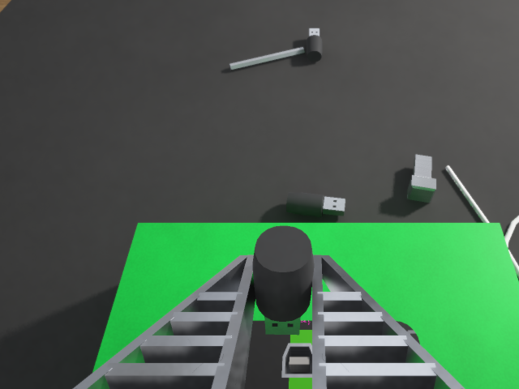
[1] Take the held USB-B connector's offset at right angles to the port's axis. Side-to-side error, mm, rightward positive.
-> -3.0 mm
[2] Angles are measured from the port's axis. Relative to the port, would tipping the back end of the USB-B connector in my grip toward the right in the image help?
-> No
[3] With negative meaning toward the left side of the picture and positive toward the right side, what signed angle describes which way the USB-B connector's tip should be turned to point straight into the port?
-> +3°
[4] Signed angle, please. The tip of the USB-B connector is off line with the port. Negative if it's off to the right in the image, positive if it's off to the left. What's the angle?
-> 3°
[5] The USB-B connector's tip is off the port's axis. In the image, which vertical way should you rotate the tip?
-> Up
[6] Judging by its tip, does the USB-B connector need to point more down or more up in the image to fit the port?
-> up
